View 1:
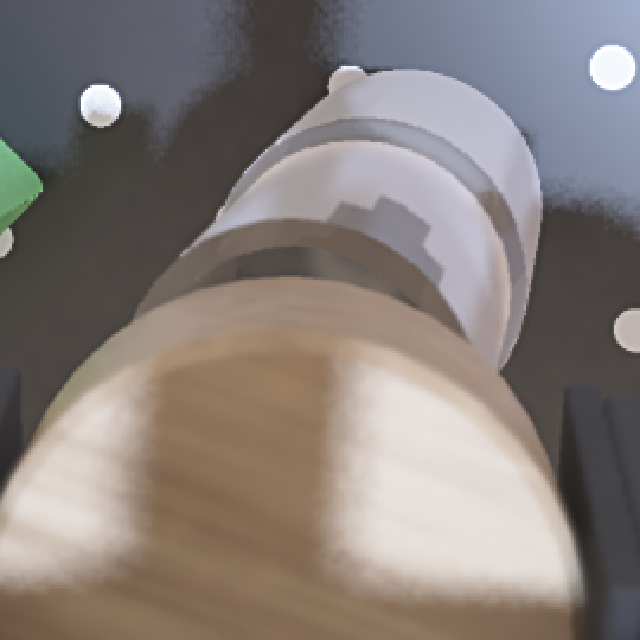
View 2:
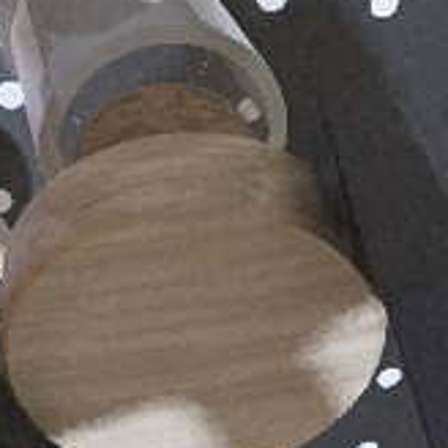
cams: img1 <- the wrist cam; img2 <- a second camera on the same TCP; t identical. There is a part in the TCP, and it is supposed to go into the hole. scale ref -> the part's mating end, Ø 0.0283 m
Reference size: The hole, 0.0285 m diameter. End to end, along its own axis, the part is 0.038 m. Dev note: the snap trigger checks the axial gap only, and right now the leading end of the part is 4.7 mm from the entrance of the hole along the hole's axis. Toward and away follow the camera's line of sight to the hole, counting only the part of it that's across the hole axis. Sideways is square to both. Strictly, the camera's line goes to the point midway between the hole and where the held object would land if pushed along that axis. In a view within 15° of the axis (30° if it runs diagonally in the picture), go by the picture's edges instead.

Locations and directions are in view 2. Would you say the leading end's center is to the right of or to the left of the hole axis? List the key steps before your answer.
Leading end at (166, 161), hole at (165, 140)
Gap along the axis ≈ 4.7 mm
Pushed straight in, it lands at (158, 145)
Its miss has a component of 7.7 px left
Scale that way ≈ 7.57 px/mm
Offset = 7.7 / 7.57 = 1.0 mm
Final answer: Left
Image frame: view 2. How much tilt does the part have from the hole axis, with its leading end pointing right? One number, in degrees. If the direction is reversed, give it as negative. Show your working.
Leading end at (166, 161)
30 mm back along its center line: (187, 308)
If it were straight, that would be at (226, 290)
The difference has a component of 43.3 px left
At about 9.42 px/mm, that's 43.3 / 9.42 = 4.6 mm
Its rear end leans asin(4.6 / 30) = 9° that way, so its leading end points right
Final answer: +9
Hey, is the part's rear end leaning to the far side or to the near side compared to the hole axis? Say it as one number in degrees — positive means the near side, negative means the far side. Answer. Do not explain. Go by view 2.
-1
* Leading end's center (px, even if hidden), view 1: (298, 420)
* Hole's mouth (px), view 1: (296, 402)
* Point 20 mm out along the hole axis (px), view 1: (248, 489)
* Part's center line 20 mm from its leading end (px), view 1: (289, 518)
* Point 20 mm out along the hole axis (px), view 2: (201, 216)
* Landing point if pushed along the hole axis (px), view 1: (308, 401)
